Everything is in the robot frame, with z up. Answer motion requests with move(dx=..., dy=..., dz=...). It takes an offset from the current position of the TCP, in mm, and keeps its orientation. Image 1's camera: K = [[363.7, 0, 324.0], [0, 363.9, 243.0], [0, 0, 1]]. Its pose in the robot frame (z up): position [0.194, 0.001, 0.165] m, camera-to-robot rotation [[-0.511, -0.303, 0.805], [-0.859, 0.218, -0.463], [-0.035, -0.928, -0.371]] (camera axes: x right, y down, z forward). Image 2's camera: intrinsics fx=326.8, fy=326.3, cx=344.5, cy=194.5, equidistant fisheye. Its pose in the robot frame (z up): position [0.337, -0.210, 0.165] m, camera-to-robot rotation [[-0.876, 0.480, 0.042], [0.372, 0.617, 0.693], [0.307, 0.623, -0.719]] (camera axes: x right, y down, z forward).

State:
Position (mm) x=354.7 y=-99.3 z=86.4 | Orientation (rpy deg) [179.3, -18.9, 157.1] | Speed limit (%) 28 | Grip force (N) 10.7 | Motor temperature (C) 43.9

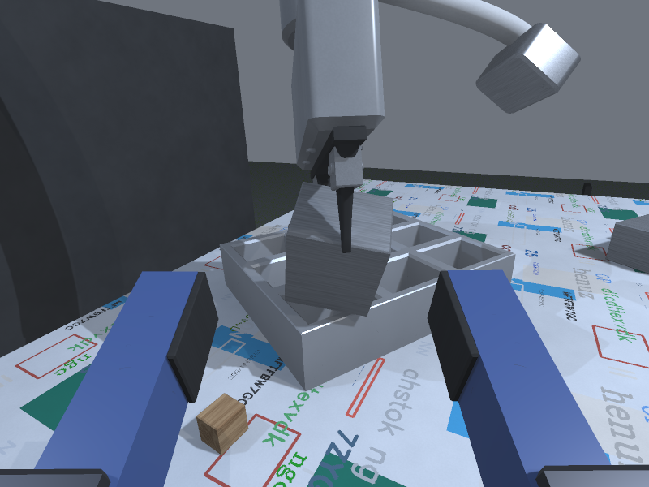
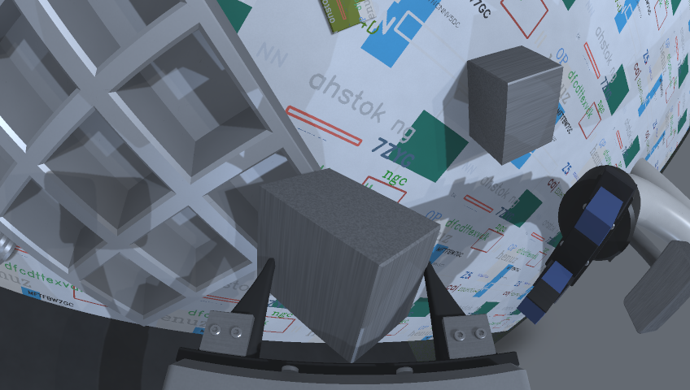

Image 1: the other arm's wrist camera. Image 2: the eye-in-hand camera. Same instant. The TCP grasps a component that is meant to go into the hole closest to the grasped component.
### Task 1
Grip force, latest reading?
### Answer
10.7 N

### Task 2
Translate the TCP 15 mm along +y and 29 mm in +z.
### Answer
move(dx=0.0, dy=15.0, dz=29.0)
